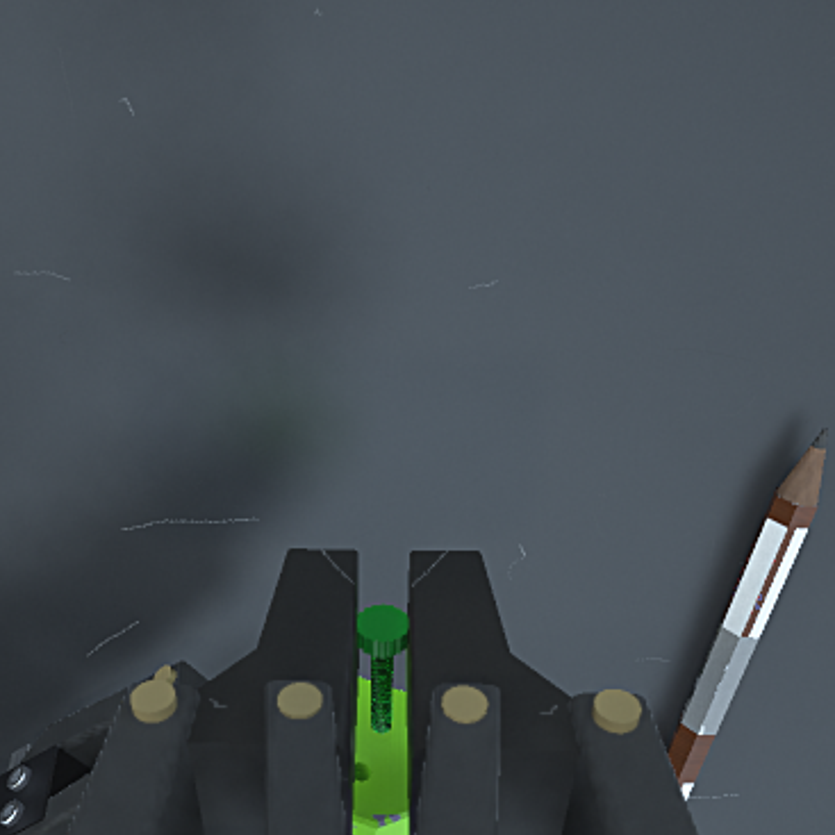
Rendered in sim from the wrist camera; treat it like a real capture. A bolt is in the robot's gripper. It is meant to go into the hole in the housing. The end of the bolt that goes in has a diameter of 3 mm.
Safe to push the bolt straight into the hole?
No. Swing the bolt's tail end 7.7° to the right, pivoting on its tip. Move the bolt 1.6 mm to the left and 1.9 mm nearer to the camera. Then slide it straight in.

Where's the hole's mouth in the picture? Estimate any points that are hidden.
(360,771)

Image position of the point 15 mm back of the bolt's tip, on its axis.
(382,650)

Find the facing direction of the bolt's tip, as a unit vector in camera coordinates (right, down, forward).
[0.03, 0.77, 0.63]

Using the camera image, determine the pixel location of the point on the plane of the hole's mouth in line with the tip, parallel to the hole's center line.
(373,764)

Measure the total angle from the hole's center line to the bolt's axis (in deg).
7.8°
